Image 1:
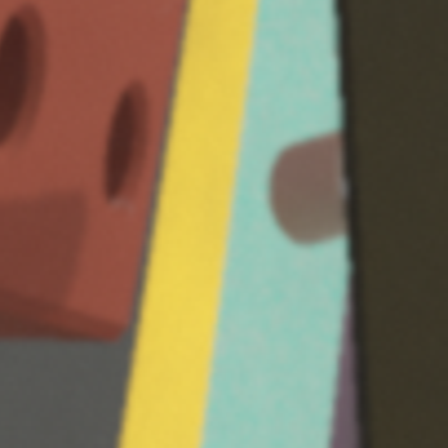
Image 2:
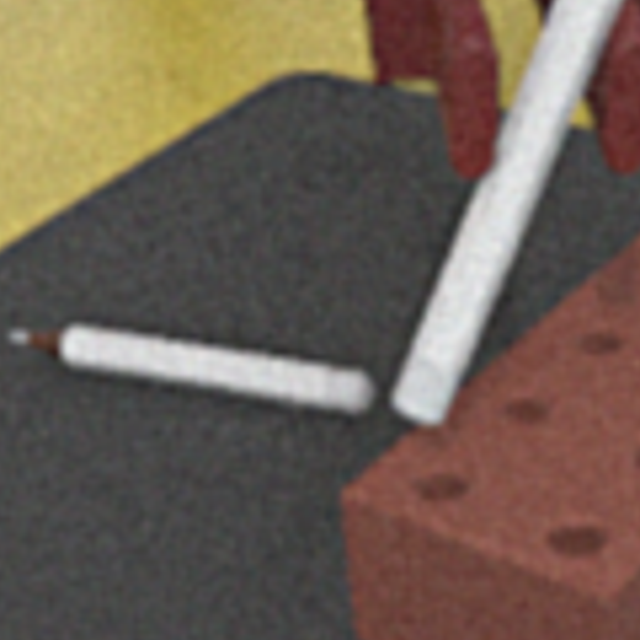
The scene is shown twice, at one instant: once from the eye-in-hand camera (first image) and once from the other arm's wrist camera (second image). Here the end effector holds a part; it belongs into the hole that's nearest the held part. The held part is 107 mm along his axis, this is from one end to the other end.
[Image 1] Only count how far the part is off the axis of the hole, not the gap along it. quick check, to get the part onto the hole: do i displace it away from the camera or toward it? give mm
toward the camera, 2 mm
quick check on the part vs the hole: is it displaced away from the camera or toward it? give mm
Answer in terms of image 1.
away from the camera, 2 mm
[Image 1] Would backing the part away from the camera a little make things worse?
Yes
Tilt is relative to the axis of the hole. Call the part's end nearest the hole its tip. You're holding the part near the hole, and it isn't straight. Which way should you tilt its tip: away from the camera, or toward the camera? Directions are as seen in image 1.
toward
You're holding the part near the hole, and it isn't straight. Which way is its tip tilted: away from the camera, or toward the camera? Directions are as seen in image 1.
away
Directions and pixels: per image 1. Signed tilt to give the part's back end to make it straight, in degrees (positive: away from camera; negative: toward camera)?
+31°
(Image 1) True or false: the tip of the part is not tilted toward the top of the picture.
True
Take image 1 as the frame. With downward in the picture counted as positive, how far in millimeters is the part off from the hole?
+4 mm
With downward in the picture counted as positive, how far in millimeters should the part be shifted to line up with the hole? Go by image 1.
-4 mm
